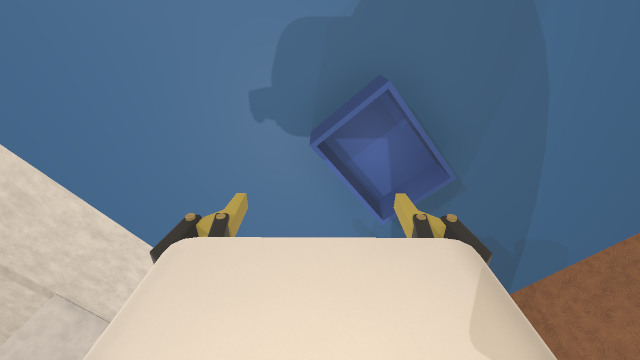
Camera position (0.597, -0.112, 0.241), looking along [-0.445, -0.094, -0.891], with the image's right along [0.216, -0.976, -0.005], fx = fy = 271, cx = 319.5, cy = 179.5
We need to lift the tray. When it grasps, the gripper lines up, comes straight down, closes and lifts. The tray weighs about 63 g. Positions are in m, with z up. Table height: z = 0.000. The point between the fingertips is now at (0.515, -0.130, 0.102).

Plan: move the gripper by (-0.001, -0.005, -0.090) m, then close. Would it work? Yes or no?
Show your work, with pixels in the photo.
Open fingertips: (276, 149) and (375, 149)
Their height above the table: 0.012 m
Way in: clear.
The fingers overlap it by 0.026 m from their tips.
Width at the pads: 0.014 m
Once gripped, the pads press on it head-on.
Weight: about 63 g
Center of mass: (379, 152), 0.048 m horizontally from the middle of where it's gripped
The pads can hold that.
Answer: Yes
